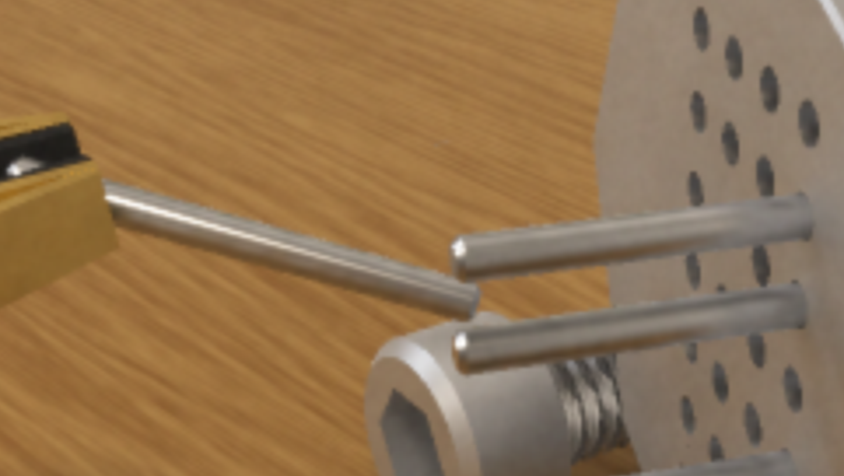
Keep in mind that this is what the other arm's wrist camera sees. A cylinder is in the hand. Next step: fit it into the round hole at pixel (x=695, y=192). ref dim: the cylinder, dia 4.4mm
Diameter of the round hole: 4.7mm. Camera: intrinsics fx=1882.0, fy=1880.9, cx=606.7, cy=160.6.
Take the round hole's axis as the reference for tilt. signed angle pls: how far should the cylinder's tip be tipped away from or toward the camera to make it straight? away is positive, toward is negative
+7.4°

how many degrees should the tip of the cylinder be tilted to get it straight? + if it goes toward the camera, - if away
-7.4°

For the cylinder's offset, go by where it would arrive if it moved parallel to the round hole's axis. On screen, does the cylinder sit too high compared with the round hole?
No

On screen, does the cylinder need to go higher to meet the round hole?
Yes

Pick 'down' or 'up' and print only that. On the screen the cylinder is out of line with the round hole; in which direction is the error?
down

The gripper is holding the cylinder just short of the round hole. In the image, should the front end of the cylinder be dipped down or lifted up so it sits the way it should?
up

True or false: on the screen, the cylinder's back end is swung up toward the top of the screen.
True

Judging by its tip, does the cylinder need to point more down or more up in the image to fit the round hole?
up
